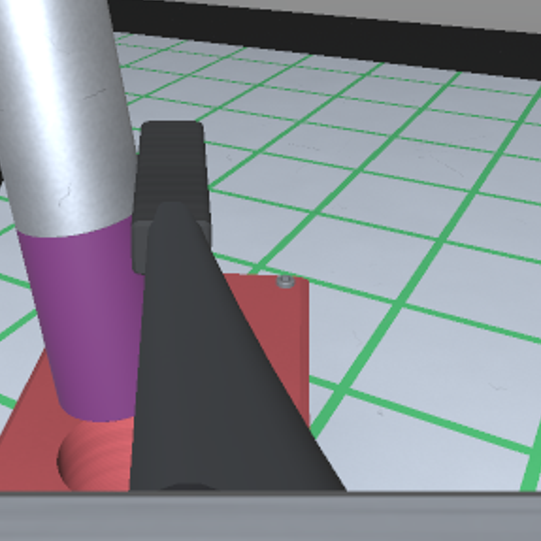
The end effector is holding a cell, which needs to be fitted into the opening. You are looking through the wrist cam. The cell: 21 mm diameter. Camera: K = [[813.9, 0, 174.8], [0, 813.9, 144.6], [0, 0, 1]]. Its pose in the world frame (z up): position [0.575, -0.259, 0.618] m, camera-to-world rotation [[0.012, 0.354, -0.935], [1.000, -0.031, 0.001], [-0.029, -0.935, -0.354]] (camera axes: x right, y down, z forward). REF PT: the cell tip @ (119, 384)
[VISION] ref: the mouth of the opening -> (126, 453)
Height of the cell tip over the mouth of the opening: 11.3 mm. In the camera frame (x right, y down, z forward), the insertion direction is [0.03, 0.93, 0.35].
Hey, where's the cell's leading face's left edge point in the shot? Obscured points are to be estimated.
(58, 397)
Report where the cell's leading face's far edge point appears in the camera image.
(117, 352)
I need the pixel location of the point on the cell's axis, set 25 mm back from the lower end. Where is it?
(89, 252)
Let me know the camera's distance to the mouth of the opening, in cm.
14.9 cm
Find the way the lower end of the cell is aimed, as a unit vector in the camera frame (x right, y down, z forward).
[0.17, 0.94, 0.29]
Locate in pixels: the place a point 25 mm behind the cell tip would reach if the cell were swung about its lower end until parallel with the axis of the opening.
(110, 254)
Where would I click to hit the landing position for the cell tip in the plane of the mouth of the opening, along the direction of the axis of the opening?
(122, 438)
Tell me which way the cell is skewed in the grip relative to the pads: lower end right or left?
Right
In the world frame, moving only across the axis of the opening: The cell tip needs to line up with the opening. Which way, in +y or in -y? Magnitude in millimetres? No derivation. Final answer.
0.8 mm +y
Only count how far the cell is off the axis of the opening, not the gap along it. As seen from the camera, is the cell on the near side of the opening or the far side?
far
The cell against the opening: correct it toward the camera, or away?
toward the camera
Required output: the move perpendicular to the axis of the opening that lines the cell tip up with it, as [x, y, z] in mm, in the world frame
[3.7, 0.8, 0.0]
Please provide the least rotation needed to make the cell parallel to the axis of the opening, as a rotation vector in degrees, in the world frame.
[-8, 4, 0]
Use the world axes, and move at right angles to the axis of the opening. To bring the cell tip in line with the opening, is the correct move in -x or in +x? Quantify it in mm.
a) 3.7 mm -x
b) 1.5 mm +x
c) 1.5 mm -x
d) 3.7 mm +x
d
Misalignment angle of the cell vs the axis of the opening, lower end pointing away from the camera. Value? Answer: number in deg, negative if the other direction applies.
-4
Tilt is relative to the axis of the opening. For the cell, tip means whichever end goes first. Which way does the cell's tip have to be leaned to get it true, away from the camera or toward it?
Away
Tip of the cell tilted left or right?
Right
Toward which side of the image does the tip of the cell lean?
Right
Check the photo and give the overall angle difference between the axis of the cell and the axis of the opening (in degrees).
9
